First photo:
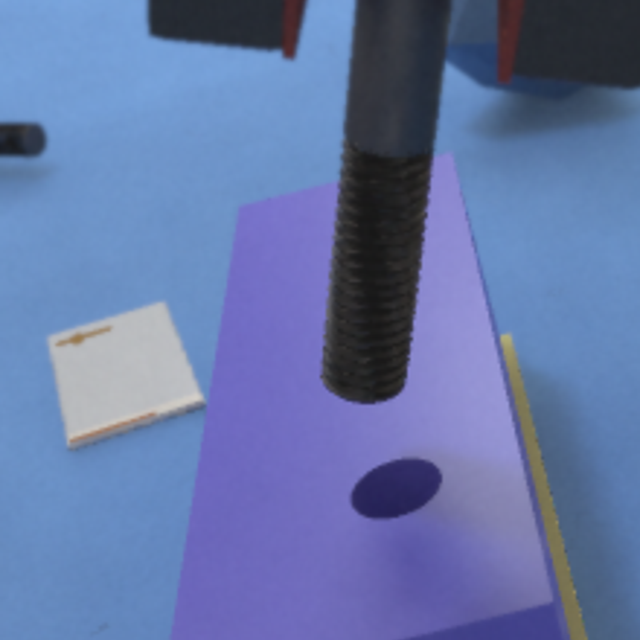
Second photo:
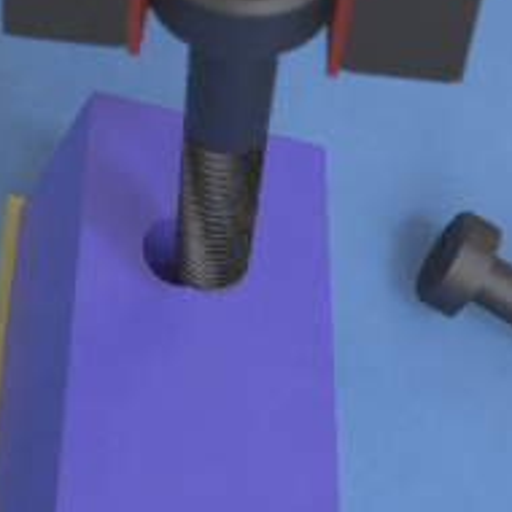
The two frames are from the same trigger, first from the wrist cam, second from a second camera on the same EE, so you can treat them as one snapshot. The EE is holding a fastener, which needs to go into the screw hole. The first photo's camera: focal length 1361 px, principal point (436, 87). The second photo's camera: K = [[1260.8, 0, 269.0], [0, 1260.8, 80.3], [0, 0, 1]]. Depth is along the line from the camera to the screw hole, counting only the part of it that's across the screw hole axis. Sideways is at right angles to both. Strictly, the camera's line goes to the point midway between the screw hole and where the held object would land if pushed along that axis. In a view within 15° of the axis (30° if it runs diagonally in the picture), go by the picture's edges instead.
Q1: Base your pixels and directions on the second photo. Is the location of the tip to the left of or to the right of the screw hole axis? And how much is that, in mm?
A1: Right, 2.6 mm

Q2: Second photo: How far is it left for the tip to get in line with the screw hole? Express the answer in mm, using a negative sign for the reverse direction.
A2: 2.6

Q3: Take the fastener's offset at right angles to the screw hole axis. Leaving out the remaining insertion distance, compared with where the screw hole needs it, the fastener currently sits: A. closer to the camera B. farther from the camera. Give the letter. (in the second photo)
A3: A

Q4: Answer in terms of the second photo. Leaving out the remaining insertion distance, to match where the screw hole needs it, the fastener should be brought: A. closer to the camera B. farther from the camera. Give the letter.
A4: B
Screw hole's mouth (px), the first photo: (396, 487)
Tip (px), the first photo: (363, 379)
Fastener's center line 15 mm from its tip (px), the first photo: (384, 183)
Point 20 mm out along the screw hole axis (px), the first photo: (316, 223)
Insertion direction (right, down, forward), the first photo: [0.24, 0.91, 0.33]
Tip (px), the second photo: (211, 262)
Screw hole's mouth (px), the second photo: (177, 252)
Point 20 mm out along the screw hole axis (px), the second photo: (279, 134)
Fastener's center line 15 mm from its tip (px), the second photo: (223, 148)
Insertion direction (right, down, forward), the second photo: [-0.42, 0.53, 0.74]
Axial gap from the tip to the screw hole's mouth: 6.3 mm
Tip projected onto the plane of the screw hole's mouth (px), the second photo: (181, 294)
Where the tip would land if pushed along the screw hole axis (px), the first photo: (386, 456)
